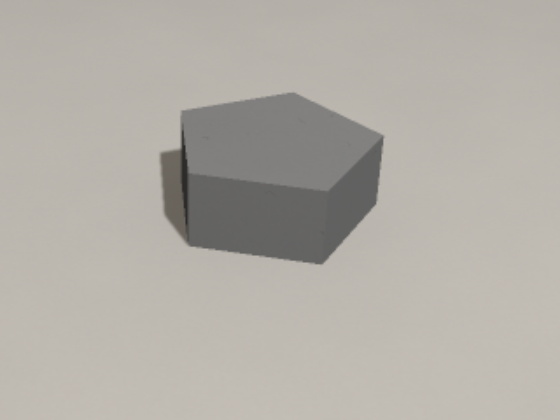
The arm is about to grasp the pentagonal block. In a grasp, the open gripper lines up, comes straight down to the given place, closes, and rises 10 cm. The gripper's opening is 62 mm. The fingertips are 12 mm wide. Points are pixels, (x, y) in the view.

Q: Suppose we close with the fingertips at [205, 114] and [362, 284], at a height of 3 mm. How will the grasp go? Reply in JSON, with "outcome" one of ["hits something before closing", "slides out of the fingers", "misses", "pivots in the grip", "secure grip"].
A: {"outcome": "secure grip"}
